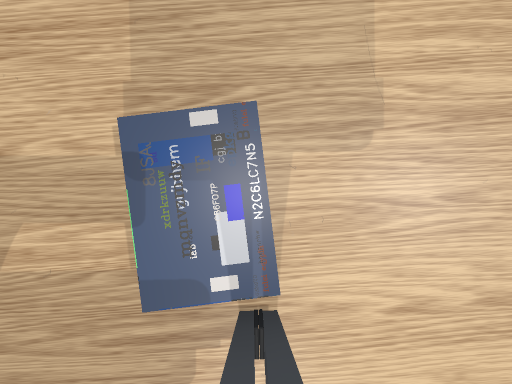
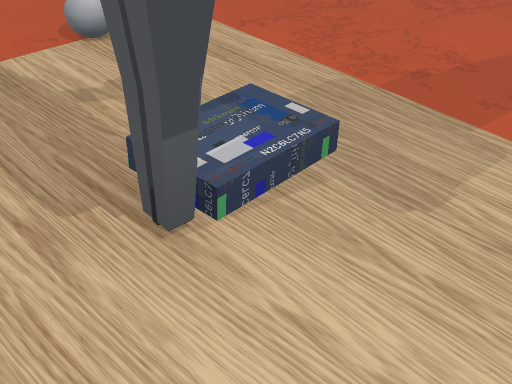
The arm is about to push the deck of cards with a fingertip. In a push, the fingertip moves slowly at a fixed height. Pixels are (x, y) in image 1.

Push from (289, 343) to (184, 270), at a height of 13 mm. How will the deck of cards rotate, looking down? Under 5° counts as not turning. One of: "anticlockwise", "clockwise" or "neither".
clockwise
